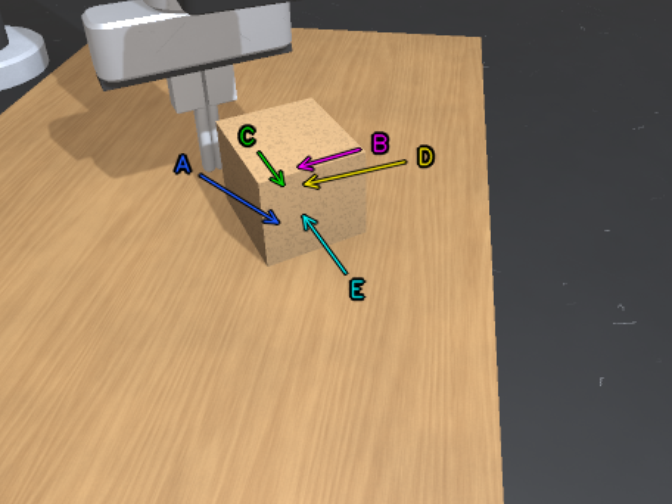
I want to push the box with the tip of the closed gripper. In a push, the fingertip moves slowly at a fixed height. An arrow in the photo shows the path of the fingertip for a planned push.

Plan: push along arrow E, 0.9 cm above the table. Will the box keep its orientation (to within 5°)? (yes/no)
yes

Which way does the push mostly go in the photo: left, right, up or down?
up

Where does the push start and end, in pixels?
From (345, 273) to (303, 216)
